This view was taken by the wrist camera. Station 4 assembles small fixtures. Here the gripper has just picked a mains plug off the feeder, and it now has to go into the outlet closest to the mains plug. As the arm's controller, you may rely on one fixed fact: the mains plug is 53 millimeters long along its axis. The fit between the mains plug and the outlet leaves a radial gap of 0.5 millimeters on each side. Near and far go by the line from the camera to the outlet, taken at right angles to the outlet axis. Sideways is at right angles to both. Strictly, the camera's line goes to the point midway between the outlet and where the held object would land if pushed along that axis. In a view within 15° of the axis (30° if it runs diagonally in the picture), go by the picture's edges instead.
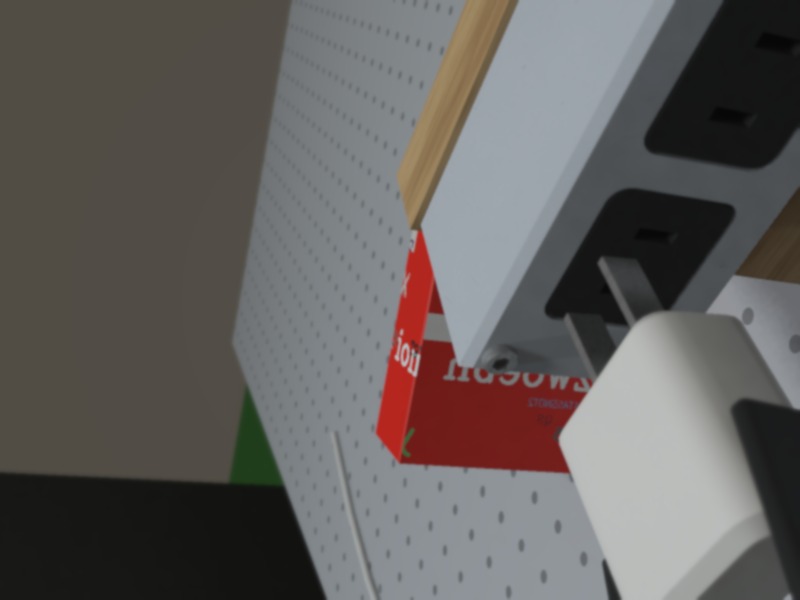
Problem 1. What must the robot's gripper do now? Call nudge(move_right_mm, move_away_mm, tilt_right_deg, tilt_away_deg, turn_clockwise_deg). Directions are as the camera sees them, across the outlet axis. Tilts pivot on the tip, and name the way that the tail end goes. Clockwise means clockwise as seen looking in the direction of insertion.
nudge(7.3, 7.2, -3, -3, 0)
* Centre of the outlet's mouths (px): (637, 264)
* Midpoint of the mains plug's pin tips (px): (598, 288)
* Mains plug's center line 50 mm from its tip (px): (736, 566)
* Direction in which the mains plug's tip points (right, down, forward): [-0.22, -0.72, 0.66]
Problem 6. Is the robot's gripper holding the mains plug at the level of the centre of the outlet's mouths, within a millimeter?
No
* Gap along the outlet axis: 8 mm
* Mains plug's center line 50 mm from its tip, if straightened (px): (715, 566)
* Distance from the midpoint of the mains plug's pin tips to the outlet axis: 10 mm
